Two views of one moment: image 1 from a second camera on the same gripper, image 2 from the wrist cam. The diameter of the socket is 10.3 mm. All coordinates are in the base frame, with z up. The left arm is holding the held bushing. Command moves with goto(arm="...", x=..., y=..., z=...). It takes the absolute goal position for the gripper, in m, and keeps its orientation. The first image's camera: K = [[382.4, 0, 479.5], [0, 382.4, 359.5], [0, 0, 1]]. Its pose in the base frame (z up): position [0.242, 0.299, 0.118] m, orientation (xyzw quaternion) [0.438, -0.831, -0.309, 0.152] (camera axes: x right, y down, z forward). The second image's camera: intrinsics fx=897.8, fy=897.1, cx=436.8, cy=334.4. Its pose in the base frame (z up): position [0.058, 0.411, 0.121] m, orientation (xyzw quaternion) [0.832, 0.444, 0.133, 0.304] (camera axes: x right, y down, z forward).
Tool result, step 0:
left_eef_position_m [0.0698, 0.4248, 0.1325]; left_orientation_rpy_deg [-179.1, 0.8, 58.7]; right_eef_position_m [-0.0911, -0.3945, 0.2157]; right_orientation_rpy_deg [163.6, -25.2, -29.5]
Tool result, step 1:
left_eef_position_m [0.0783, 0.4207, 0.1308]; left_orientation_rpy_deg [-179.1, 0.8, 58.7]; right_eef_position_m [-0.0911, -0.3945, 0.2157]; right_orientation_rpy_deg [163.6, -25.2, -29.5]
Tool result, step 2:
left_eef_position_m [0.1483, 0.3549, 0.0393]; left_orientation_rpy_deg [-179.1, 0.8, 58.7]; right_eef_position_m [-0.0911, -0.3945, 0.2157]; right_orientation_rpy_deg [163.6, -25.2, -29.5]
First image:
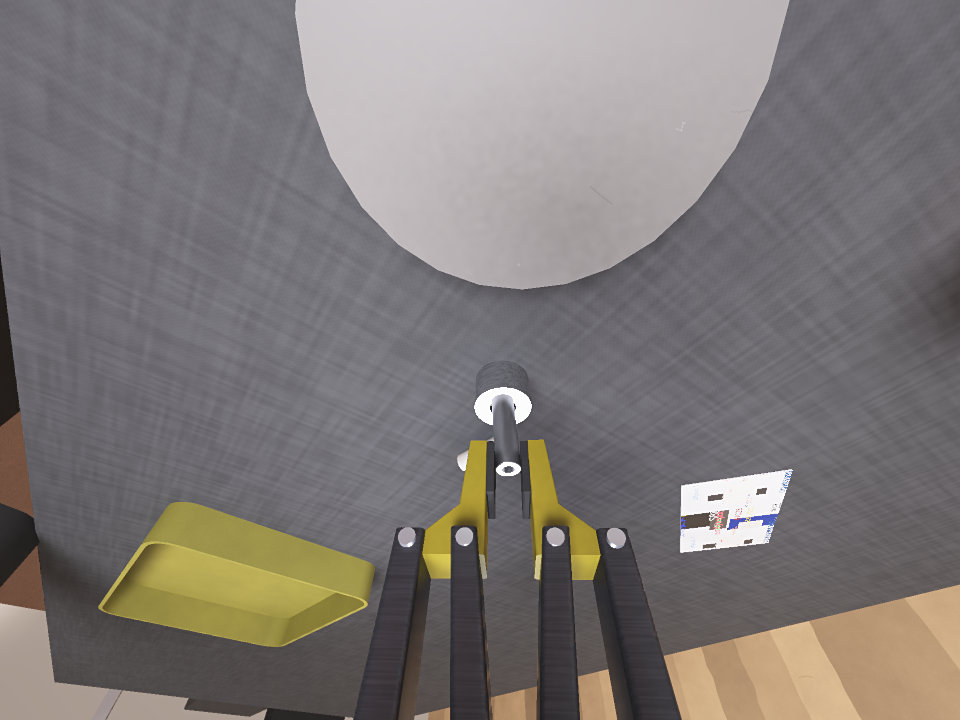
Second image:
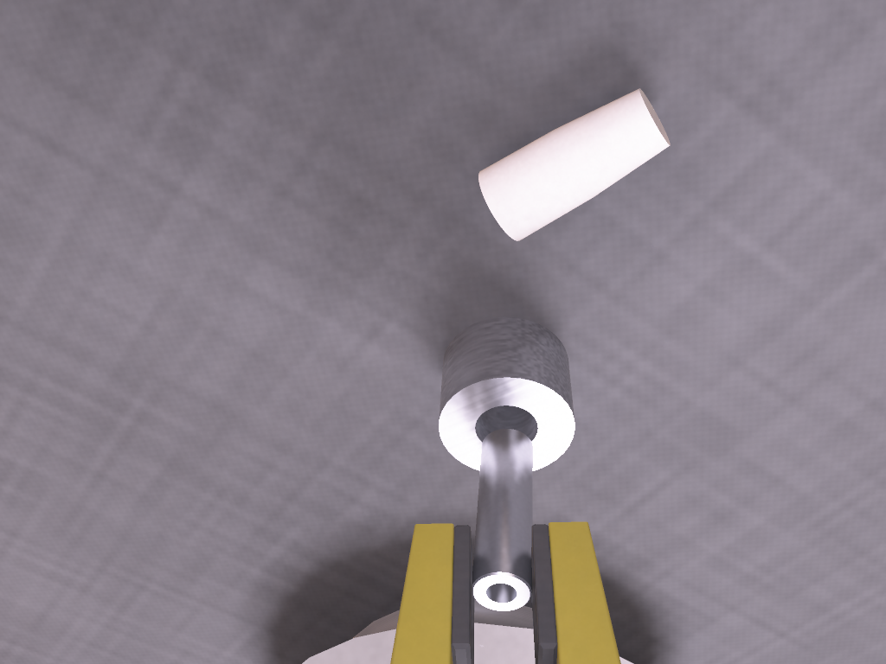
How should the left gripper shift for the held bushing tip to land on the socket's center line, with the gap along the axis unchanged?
goto(arm="left", x=0.1448, y=0.3569, z=0.0393)
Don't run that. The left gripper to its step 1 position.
goto(arm="left", x=0.0783, y=0.4207, z=0.1308)
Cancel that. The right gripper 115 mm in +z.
goto(arm="right", x=-0.0911, y=-0.3945, z=0.3307)
